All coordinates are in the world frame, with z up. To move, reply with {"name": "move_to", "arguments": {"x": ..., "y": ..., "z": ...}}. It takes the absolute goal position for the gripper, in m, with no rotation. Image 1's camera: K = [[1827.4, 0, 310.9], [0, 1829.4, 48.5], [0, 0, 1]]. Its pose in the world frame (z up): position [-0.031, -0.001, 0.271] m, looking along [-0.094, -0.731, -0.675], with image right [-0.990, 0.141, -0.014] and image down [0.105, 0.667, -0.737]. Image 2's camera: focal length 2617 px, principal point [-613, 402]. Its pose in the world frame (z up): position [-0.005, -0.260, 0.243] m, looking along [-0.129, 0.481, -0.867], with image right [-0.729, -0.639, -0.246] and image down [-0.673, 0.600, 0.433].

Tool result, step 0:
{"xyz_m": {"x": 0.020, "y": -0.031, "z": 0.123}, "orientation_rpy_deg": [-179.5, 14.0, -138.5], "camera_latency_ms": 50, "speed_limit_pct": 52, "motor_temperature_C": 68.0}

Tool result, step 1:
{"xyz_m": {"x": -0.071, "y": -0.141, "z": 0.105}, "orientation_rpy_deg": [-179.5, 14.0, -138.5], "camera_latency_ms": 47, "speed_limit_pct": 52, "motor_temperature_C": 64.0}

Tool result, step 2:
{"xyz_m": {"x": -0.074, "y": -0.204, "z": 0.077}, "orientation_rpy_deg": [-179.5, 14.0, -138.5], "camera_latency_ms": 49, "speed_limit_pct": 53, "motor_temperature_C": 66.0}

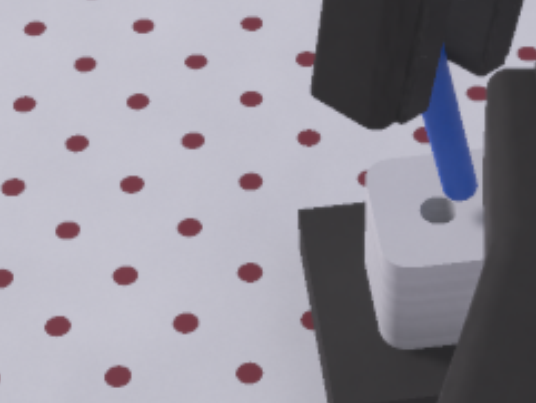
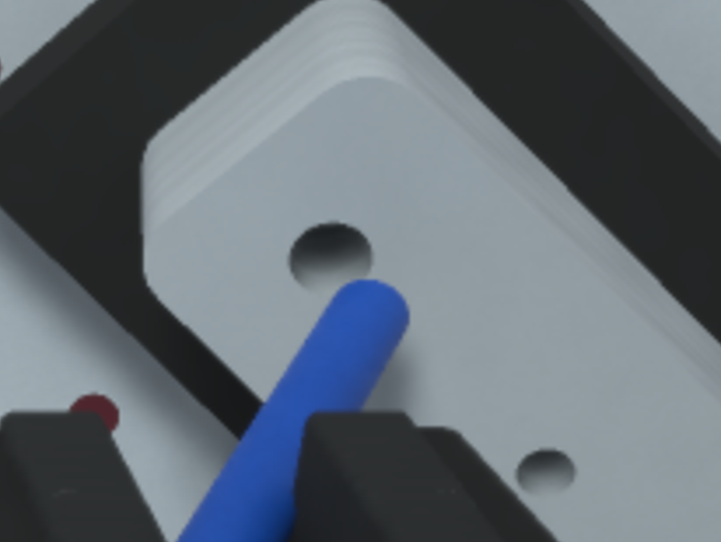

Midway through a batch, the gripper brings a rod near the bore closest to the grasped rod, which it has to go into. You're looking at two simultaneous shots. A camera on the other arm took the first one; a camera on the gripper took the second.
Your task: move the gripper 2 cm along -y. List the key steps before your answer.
Now at {"x": -0.074, "y": -0.204, "z": 0.077}
Move by {"x": 0.000, "y": -0.020, "z": 0.000}
x: -0.074 + 0.000 = -0.074
y: -0.204 - 0.020 = -0.224
z: 0.077 + 0.000 = 0.077
So: {"name": "move_to", "arguments": {"x": -0.074, "y": -0.224, "z": 0.077}}
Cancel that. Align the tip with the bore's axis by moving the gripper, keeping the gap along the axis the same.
{"name": "move_to", "arguments": {"x": -0.070, "y": -0.204, "z": 0.077}}
